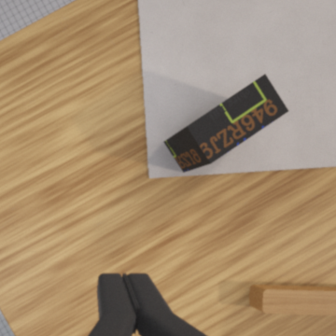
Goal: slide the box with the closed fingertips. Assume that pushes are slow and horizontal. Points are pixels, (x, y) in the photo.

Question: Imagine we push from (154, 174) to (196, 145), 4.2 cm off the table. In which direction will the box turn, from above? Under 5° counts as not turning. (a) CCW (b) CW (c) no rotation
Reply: c
